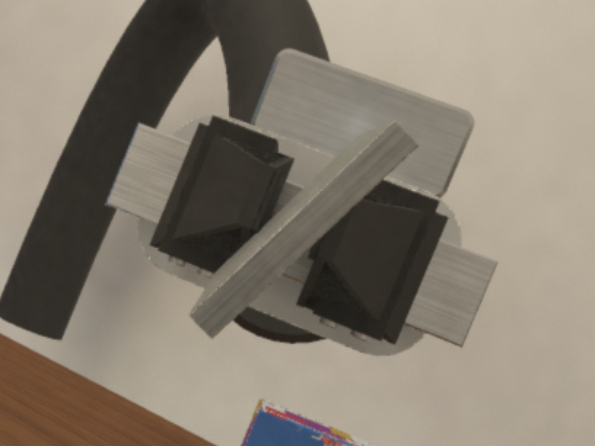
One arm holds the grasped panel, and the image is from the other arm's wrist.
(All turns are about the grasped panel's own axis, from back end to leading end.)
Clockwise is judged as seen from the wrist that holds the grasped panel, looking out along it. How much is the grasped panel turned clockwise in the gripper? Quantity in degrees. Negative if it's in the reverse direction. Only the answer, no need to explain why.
-24
